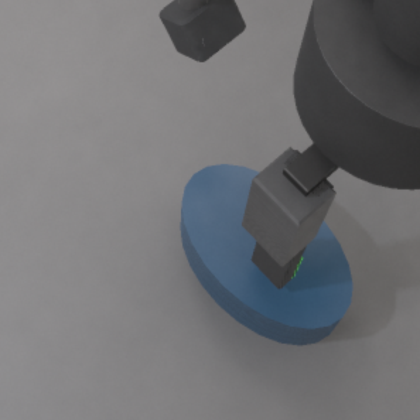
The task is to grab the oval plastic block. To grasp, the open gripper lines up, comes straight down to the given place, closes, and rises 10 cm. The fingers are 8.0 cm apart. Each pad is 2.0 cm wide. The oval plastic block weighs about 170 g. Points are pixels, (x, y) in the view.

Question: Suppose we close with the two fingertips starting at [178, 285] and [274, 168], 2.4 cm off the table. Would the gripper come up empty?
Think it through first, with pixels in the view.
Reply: Way in: clear.
The fingers overlap it by 1.6 cm from their tips.
Width at the pads: 5.6 cm
Once gripped, the pads press on it about 10° from head-on.
Weight: about 170 g
Center of mass: [262, 255], 2.2 cm horizontally from the middle of where it's gripped
The pads can hold that.
Answer: No.
